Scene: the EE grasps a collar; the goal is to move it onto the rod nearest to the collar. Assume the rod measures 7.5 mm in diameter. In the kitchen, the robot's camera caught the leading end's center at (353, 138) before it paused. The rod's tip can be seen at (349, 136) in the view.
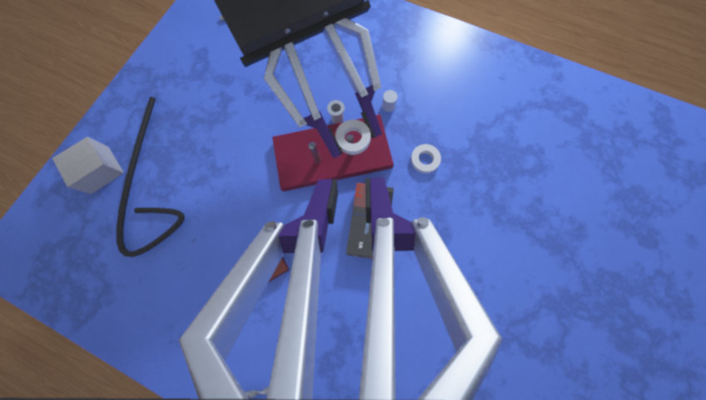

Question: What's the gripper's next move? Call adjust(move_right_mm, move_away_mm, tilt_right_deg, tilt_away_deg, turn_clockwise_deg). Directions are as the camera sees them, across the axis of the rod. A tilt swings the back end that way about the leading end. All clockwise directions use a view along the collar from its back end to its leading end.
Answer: adjust(-3.5, 3.7, 0, 0, 0)
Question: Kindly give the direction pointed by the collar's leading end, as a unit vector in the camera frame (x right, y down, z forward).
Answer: [0.02, 0.24, 0.97]
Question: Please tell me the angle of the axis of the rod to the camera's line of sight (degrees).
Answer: 27.5°
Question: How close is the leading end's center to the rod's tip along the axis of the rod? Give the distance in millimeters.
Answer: 2.5 mm
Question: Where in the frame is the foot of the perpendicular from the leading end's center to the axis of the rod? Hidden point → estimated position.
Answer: (349, 135)
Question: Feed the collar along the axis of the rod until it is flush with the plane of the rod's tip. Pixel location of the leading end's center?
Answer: (353, 139)
